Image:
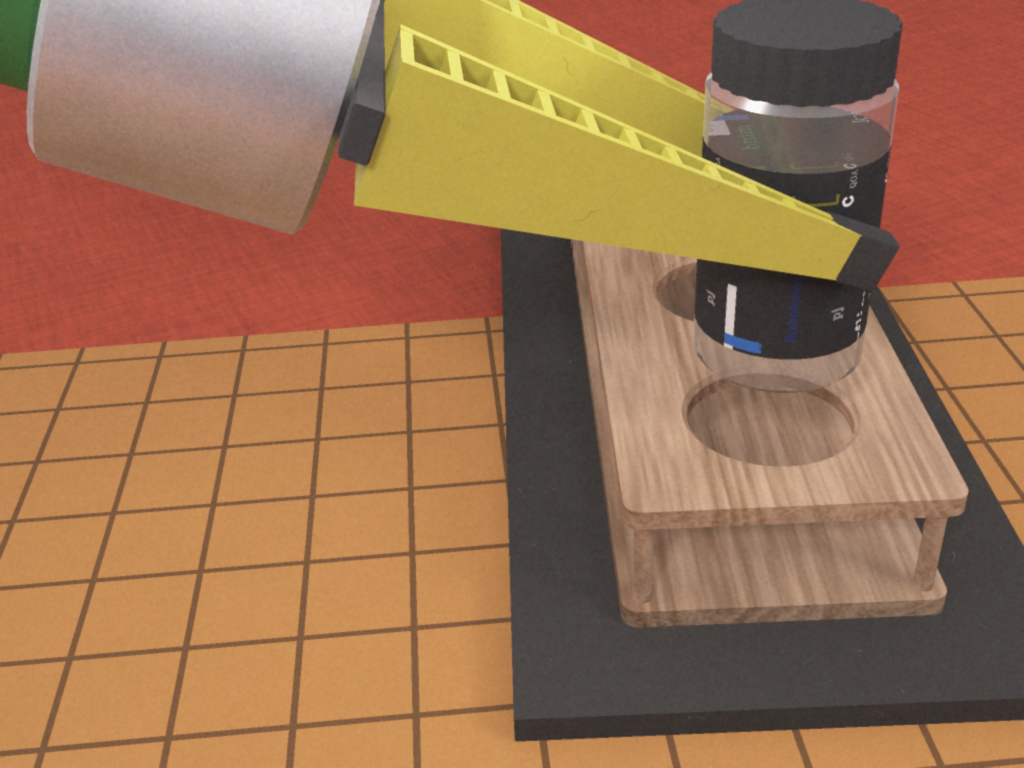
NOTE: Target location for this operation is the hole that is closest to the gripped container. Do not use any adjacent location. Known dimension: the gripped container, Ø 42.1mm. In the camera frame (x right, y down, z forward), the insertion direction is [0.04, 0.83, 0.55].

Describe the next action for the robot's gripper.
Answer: It's lined up and straight, so push it straight in.
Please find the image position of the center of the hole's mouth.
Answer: (770, 413)
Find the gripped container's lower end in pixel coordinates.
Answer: (776, 351)
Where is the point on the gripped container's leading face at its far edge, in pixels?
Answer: (779, 314)
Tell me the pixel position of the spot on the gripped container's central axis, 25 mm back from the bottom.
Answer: (784, 264)
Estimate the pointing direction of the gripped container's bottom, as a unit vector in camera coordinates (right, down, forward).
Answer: [0.04, 0.83, 0.55]
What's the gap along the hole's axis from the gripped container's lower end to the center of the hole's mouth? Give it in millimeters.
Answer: 19.5 mm
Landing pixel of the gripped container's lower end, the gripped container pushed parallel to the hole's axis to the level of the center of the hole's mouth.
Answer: (770, 414)
